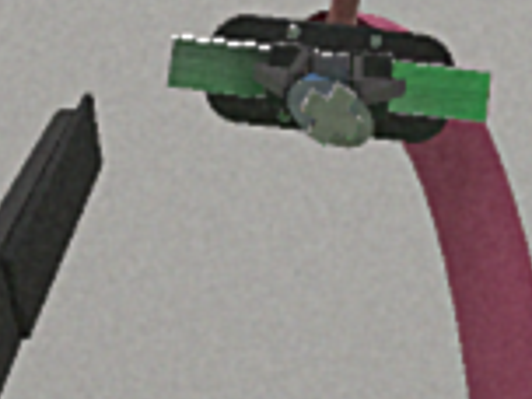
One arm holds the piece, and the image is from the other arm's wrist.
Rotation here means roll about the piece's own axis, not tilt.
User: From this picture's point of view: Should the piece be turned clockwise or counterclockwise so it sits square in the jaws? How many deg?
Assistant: Counterclockwise, 24.9 deg
